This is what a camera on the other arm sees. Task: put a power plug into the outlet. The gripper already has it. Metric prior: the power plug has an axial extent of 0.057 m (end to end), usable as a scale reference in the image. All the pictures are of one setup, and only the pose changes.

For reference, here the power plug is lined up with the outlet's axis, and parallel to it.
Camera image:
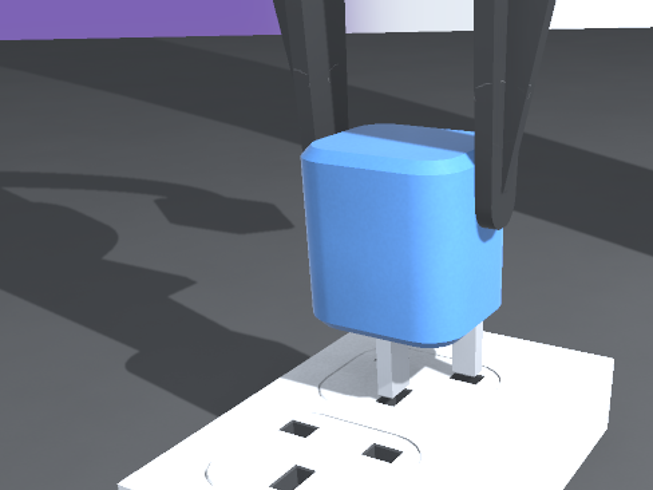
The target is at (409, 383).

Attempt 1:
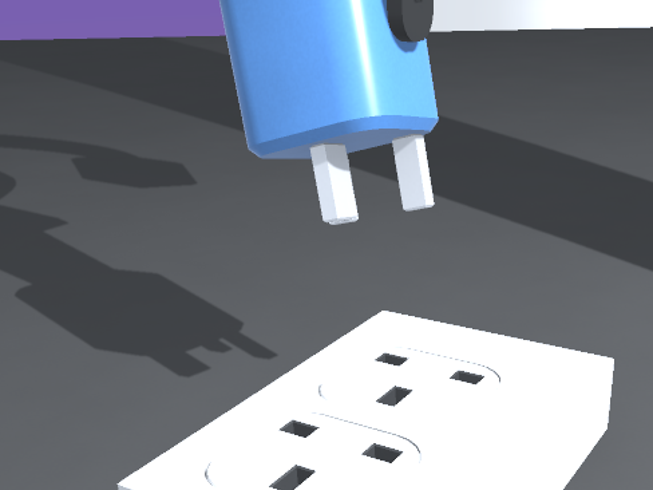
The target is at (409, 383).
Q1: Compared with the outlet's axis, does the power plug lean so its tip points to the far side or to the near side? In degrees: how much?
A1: Near side, 18 degrees

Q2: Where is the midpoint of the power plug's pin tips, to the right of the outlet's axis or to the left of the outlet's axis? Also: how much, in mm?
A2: Left, 10.7 mm

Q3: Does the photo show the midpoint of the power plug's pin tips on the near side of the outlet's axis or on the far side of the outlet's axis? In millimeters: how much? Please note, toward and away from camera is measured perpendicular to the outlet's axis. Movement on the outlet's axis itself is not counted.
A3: Far side, 10.1 mm
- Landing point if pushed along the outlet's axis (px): (366, 366)
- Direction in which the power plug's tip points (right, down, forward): [0.16, 0.97, 0.18]
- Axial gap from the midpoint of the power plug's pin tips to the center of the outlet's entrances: 38.8 mm

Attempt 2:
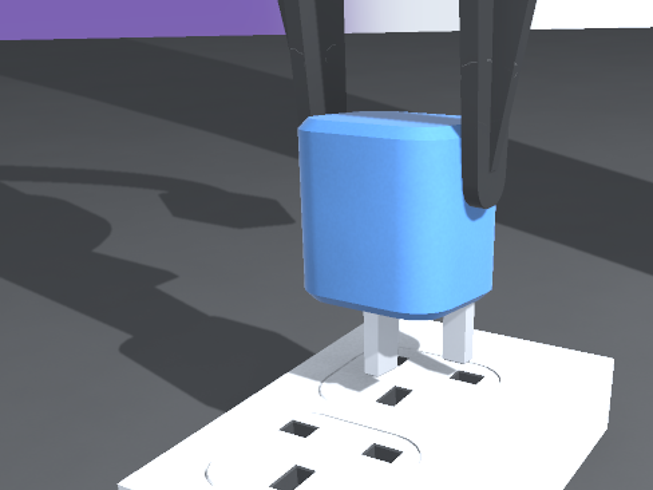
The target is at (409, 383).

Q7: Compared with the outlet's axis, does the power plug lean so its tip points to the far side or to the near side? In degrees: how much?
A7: Near side, 5 degrees

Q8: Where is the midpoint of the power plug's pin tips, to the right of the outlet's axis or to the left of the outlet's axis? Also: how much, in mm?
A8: Left, 2.5 mm

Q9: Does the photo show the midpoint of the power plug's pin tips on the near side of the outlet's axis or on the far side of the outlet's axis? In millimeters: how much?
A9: Far side, 1.7 mm
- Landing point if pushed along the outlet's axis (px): (399, 380)
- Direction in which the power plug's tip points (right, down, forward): [-0.02, 0.92, 0.39]
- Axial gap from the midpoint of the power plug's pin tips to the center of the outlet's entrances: 4.9 mm

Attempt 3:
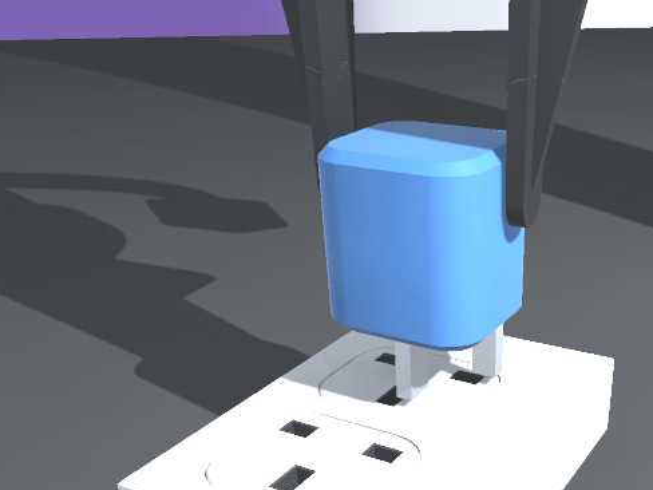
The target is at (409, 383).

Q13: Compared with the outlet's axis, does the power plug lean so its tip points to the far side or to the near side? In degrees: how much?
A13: Far side, 1 degree

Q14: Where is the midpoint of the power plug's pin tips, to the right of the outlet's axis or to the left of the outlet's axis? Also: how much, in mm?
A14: Right, 4.7 mm

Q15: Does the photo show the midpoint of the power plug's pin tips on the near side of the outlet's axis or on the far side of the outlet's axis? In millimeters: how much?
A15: Near side, 2.9 mm
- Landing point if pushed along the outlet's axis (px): (429, 388)
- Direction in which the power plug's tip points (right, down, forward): [0.02, 0.87, 0.50]
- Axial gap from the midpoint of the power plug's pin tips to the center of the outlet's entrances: 2.3 mm

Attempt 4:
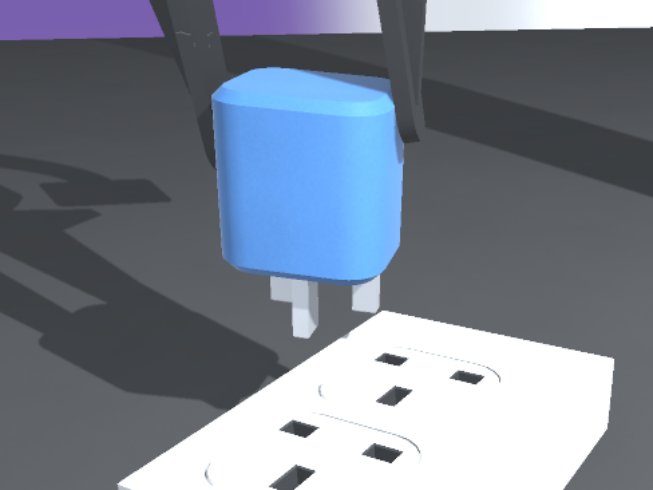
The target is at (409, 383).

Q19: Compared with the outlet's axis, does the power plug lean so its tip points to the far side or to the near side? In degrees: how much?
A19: Far side, 2 degrees

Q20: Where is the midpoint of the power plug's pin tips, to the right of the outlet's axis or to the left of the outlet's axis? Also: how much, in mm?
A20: Left, 22.9 mm

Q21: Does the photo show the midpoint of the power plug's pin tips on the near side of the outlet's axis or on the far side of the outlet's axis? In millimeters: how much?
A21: Far side, 15.7 mm
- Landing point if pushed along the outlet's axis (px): (318, 360)
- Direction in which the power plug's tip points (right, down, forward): [-0.06, 0.86, 0.51]
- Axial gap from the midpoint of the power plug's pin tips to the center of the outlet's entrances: 11.5 mm

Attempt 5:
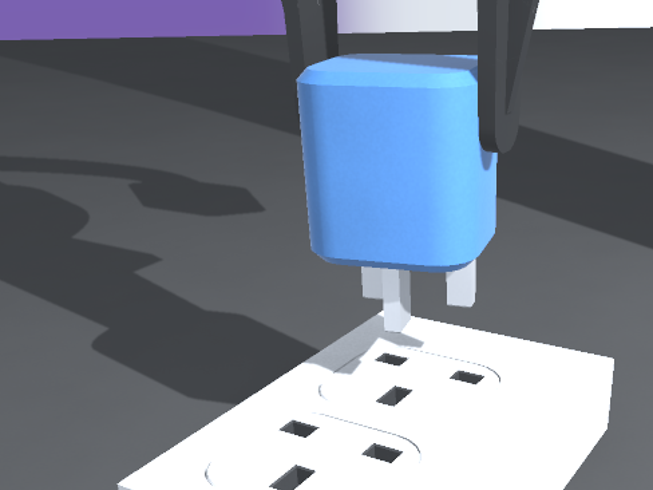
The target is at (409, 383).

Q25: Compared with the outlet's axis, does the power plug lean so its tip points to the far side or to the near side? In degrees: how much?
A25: 0 degrees

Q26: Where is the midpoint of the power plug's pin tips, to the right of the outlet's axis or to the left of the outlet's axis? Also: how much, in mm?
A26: Left, 0.2 mm

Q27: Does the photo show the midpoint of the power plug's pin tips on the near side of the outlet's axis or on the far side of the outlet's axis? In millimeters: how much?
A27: Far side, 4.6 mm
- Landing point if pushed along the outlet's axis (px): (409, 374)
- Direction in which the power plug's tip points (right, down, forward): [0.01, 0.88, 0.48]
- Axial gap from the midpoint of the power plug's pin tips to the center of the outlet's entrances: 16.3 mm
